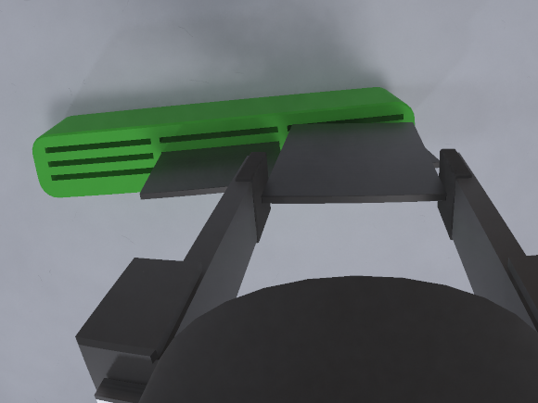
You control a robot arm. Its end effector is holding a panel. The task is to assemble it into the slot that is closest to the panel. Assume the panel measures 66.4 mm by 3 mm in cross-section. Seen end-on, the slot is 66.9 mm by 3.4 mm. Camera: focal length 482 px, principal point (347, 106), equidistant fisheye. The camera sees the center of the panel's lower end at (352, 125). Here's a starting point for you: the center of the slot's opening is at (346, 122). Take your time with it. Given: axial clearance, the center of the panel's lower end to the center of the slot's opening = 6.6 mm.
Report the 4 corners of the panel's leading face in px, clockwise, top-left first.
(292, 124), (413, 122), (412, 127), (292, 129)
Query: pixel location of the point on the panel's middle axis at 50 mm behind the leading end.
(353, 155)
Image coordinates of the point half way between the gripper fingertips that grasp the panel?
(353, 181)
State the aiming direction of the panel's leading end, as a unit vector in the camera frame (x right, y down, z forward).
[0.01, -0.23, 0.97]
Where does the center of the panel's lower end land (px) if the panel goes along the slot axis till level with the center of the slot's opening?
(350, 122)
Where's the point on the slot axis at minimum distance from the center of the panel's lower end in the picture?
(348, 125)
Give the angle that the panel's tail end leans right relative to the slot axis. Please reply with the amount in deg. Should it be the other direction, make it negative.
-11
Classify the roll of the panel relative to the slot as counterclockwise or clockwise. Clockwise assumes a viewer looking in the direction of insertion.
clockwise
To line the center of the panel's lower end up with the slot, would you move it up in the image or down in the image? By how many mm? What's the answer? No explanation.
up, 0.3 mm
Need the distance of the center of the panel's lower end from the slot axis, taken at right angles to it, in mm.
2.2 mm
